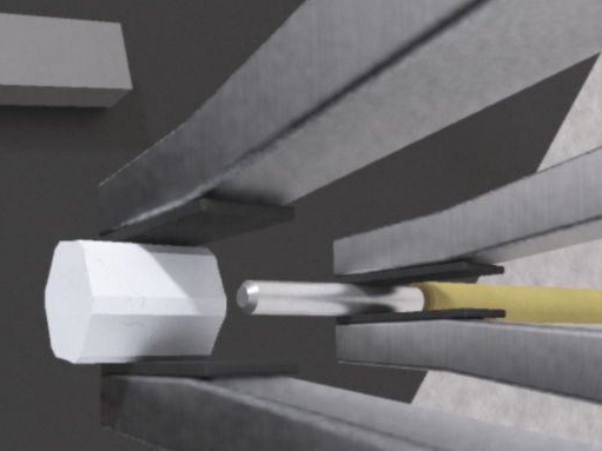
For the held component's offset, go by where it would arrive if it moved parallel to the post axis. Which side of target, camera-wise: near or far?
Near.
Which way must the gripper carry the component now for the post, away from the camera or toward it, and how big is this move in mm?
Away from the camera, 26.9 mm.
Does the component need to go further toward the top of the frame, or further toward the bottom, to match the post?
Further toward the top
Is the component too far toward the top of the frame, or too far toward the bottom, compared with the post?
Too far toward the bottom
